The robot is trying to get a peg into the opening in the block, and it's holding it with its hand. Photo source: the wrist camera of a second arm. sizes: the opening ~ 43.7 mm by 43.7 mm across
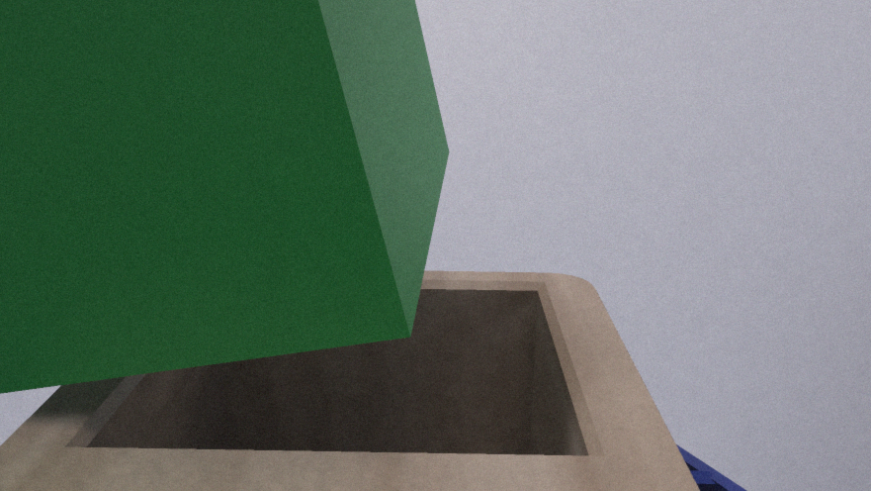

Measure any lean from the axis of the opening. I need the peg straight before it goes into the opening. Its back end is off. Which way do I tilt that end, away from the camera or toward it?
Away from the camera.
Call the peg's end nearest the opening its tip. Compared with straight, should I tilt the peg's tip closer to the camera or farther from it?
Closer to the camera.
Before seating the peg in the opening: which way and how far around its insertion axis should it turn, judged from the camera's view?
counterclockwise 5°
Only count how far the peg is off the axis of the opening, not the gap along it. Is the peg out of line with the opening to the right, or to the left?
left
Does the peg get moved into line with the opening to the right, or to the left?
right
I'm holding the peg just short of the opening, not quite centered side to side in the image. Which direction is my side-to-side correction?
Rightward.
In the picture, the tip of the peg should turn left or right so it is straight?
left
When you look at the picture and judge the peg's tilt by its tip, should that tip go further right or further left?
The tip should go further left.
